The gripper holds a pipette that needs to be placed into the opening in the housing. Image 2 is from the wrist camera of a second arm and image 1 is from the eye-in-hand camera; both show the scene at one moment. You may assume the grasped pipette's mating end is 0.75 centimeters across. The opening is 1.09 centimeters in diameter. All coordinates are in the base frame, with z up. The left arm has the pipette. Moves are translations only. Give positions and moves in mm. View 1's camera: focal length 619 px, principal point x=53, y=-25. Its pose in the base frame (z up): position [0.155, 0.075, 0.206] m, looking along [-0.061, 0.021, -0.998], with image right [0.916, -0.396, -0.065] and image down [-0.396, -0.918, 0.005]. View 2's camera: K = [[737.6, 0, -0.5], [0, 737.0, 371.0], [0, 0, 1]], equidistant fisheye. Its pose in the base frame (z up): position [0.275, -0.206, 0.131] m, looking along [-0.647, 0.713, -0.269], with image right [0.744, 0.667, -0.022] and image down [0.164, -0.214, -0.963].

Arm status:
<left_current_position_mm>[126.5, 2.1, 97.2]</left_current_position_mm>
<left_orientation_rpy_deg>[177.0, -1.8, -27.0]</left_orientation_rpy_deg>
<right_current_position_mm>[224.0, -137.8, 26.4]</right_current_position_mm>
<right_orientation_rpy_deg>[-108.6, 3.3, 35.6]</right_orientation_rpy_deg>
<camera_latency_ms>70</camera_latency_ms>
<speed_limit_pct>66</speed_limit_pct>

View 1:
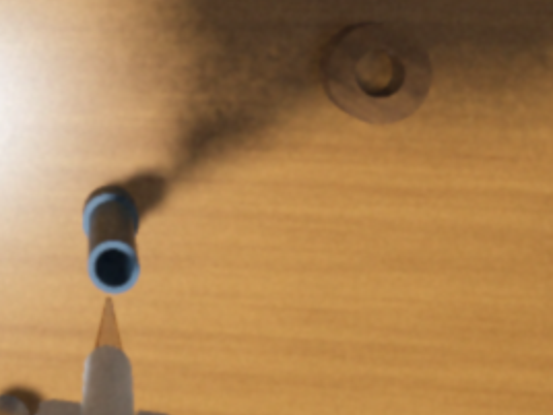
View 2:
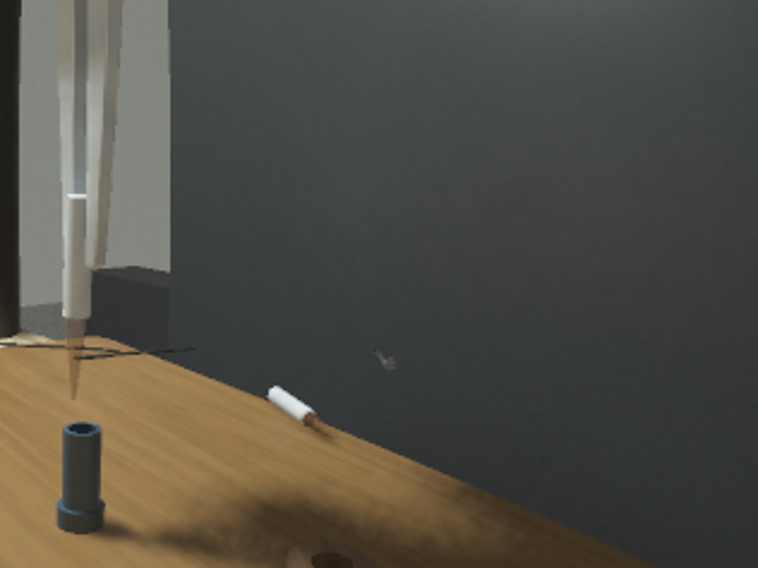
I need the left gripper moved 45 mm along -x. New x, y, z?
[81.5, 2.1, 97.2]
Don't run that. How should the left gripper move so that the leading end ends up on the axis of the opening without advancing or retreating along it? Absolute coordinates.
[129.2, 4.2, 97.2]
